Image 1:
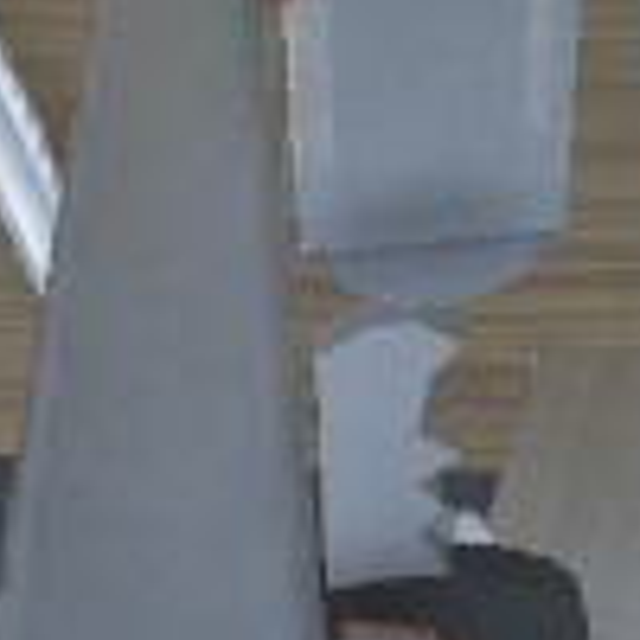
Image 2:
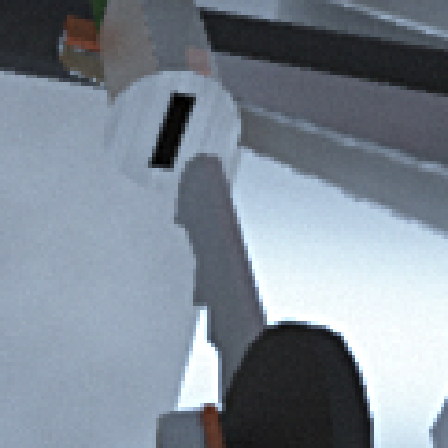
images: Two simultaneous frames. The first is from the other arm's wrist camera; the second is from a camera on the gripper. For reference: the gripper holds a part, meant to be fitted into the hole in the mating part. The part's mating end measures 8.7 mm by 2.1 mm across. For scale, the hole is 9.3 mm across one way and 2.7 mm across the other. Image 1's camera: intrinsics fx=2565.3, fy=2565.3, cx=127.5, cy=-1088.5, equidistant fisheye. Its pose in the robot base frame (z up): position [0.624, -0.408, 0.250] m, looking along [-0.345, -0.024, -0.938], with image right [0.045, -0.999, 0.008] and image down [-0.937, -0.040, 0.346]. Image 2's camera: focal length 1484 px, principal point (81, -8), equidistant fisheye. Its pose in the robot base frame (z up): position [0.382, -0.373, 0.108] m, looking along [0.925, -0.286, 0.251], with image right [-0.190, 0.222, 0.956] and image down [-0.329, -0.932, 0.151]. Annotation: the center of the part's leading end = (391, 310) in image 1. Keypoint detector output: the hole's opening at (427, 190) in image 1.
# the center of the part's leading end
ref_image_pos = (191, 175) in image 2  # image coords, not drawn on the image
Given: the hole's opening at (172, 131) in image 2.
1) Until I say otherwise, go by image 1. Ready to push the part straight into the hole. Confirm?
Not yet. Move the part 1.9 mm to the right. Then guide it straight in.
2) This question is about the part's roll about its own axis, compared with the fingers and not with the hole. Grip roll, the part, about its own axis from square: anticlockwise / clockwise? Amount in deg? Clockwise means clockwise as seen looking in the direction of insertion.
Clockwise, 21.3°
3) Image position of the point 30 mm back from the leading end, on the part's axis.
(392, 550)
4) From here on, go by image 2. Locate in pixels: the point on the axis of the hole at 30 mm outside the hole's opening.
(214, 303)
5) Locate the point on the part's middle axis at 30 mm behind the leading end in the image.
(242, 370)
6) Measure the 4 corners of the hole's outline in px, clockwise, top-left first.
(172, 91), (197, 96), (171, 170), (147, 166)
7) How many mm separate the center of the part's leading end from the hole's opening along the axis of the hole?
11.7 mm
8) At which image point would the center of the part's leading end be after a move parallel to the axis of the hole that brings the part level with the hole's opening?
(176, 115)
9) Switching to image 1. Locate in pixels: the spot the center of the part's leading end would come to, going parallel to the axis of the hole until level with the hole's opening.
(389, 192)
